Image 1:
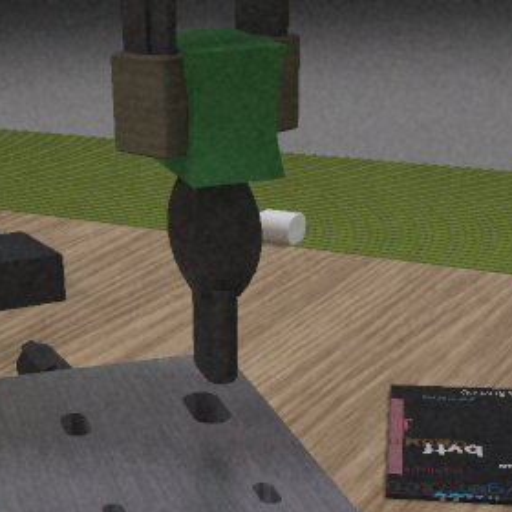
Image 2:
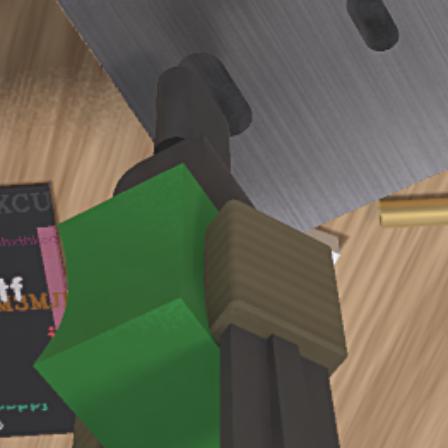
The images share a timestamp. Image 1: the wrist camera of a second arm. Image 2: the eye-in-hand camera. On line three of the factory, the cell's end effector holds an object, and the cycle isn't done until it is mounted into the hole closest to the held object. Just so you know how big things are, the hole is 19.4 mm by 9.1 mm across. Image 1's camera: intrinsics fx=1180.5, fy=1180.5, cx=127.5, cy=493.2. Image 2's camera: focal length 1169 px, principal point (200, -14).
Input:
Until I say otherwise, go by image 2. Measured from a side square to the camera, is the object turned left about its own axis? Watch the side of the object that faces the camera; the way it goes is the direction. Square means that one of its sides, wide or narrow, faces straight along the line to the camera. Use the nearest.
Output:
Yes
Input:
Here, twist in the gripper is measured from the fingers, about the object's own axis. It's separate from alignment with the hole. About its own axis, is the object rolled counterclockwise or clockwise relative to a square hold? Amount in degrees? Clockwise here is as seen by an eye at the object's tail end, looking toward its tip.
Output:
Clockwise, 28°
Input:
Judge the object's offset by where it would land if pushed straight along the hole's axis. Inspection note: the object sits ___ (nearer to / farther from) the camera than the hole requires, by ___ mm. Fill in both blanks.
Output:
Nearer to, 6 mm
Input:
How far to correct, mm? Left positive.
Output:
-4 mm
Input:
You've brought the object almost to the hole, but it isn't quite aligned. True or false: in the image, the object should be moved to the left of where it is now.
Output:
False
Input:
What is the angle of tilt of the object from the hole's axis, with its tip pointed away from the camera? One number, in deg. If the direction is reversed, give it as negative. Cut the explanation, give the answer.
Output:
0
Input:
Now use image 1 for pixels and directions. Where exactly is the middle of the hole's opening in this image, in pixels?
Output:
(206, 407)
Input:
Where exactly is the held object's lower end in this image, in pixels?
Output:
(215, 371)
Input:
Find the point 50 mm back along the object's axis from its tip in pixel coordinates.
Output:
(212, 150)
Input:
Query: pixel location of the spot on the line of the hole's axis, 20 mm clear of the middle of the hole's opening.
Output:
(205, 328)
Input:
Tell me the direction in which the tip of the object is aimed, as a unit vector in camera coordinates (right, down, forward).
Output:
[0.05, 0.89, 0.46]
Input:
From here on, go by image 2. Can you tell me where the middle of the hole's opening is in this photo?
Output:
(214, 95)
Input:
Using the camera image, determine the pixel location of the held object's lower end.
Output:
(194, 103)
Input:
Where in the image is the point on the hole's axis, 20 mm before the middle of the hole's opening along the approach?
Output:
(215, 158)
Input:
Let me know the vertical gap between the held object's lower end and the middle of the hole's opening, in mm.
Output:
12 mm
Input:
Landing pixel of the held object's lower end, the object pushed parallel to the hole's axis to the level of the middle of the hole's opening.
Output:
(194, 68)
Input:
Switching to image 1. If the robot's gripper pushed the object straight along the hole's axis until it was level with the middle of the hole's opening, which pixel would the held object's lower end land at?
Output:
(215, 418)
